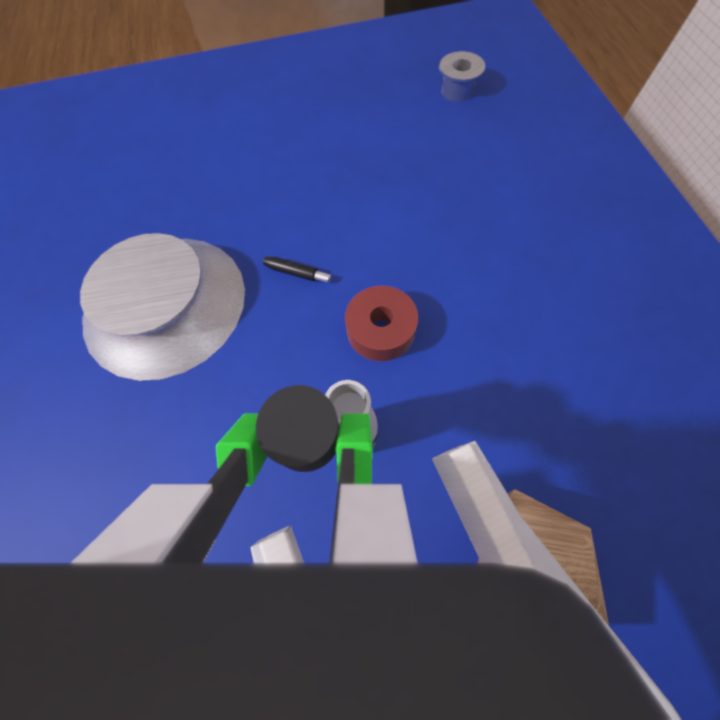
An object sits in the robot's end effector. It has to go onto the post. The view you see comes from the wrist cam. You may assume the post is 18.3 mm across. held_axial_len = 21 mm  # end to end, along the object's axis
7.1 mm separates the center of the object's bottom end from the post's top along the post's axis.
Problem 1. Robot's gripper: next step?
Tilt the object's back end 2° left, pivoting on its lower end. Shift the object 14.0 mm right and 14.3 mm toward the top of the picture. Then guide it straight on.
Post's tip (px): [347, 402]
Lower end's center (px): [306, 435]
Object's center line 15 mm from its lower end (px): [299, 427]
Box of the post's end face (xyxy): [323, 379, 370, 425]
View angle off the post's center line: 16°
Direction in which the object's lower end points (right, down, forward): [0.00, 0.37, 0.93]
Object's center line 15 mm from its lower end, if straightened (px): [297, 427]
